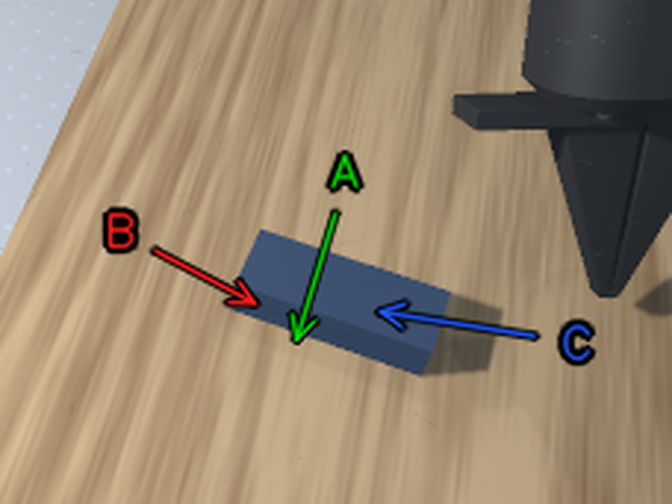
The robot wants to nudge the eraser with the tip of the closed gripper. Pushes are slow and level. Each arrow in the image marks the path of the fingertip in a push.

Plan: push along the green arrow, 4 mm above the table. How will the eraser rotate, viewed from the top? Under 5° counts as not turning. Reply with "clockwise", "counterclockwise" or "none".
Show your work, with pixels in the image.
The push goes from (335, 212) to (296, 339).
In the image, it goes mostly down.
The center of mass is at (338, 300). Projected to the push's height, it's at (337, 304).
The push's line passes left of the center of mass.
Pushing down, left of the center of mass, turns it counterclockwise.
Answer: counterclockwise
